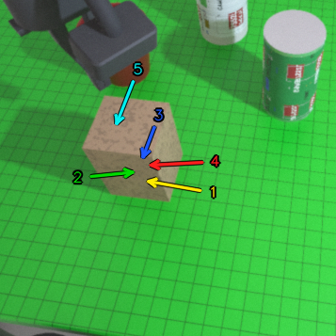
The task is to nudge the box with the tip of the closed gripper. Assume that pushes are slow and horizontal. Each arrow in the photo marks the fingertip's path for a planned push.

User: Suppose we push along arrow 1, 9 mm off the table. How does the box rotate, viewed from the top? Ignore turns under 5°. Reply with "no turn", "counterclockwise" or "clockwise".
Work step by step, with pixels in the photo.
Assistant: The push goes from (200, 190) to (148, 181).
In the photo, it goes mostly left.
The center of mass is at (138, 151). Projected to the push's height, it's at (146, 169).
The push's line passes below the center of mass.
Pushing left, below the center of mass, turns it clockwise.
Answer: clockwise
